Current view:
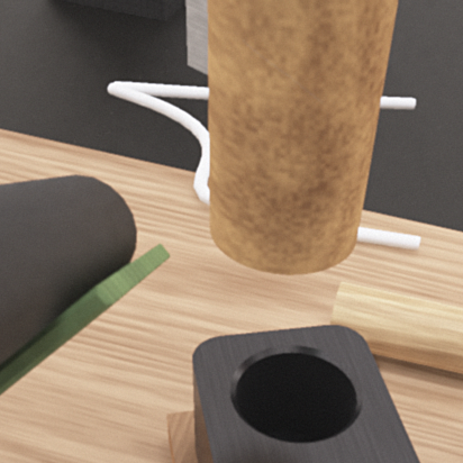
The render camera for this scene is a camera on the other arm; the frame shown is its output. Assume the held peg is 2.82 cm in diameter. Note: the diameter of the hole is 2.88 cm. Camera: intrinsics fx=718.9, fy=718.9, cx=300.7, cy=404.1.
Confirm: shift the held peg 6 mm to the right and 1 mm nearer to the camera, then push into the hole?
Yes. It's already straight, so go ahead.
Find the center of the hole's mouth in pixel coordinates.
(297, 391)
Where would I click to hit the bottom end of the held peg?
(284, 229)
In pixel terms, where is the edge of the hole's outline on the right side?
(357, 397)
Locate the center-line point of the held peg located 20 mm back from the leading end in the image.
(292, 129)
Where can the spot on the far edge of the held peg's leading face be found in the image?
(289, 189)
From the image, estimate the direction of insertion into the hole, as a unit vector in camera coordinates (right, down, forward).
[-0.09, 0.67, 0.74]
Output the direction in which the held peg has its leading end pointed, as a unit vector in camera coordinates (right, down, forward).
[-0.09, 0.67, 0.74]
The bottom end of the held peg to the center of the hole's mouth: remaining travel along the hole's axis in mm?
43 mm
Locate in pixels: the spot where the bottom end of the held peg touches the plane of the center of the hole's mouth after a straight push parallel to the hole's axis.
(271, 384)
